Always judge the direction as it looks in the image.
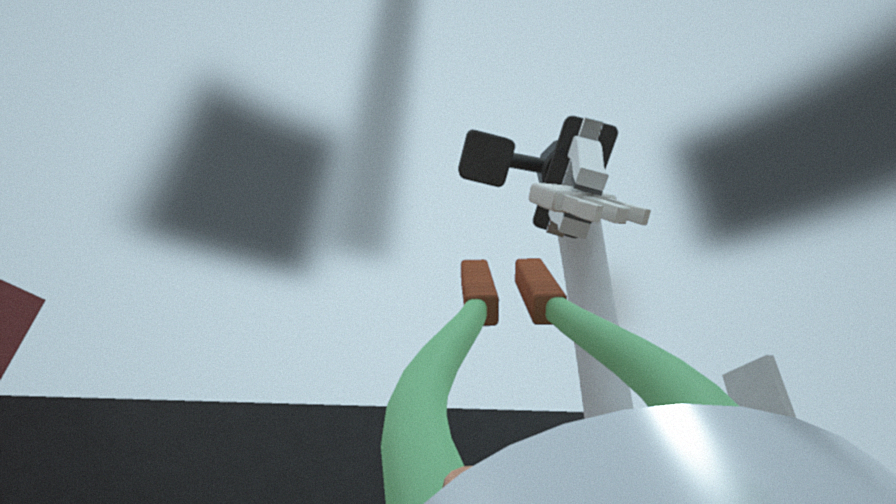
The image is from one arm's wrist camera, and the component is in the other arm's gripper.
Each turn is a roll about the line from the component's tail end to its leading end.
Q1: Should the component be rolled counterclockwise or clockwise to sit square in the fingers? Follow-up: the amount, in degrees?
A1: Clockwise, 5°
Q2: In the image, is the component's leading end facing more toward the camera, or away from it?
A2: Toward
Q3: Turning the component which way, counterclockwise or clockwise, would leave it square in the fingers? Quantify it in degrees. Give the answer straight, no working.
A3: Clockwise, 5°
